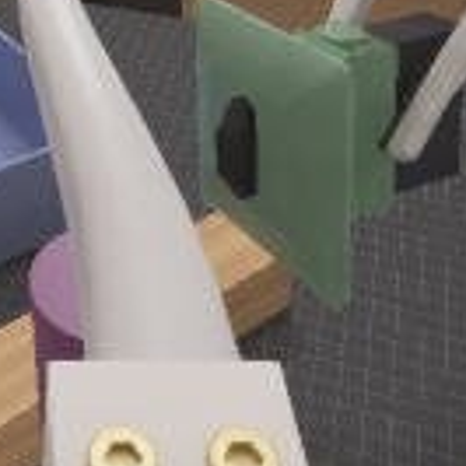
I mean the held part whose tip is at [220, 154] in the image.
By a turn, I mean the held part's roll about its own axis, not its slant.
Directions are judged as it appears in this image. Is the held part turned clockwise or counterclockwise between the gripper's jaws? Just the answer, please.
counterclockwise
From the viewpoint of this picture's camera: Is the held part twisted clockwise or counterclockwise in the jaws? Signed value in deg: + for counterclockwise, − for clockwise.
7
